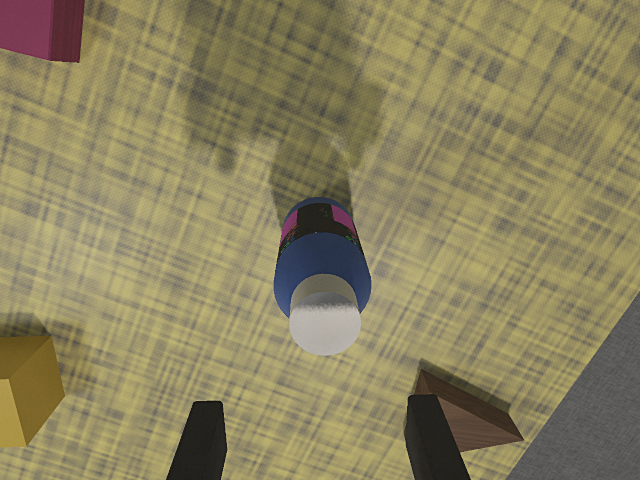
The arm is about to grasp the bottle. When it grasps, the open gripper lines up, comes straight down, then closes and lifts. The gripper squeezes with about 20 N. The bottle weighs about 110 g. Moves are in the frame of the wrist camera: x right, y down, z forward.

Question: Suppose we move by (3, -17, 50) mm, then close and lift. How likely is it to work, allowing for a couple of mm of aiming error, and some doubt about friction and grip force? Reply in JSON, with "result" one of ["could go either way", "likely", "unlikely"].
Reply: {"result": "could go either way"}

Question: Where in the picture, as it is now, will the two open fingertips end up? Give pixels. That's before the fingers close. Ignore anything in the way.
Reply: (255, 339) and (391, 335)

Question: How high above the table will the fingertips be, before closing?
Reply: 100 mm
